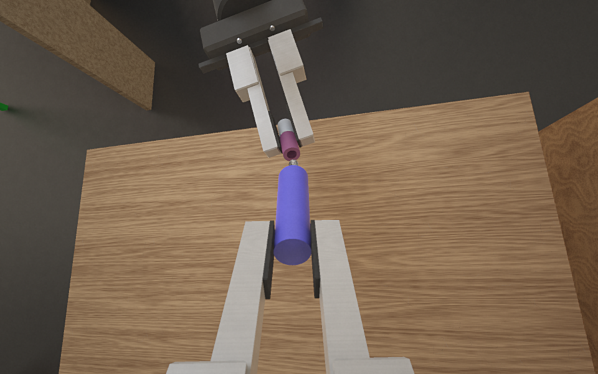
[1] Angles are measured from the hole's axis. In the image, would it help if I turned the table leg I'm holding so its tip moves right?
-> No
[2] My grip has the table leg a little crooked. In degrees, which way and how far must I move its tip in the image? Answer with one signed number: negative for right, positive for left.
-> 6°
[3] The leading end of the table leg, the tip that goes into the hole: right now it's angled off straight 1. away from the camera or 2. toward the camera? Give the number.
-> 1
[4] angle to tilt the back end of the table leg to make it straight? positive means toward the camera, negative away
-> -14°
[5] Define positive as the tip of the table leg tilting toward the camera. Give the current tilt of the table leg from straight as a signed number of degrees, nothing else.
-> -14
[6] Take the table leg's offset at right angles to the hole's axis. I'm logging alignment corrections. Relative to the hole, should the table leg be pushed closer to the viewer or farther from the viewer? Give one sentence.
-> It should be pushed closer to the viewer.
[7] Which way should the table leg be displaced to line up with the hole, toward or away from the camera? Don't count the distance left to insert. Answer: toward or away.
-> toward
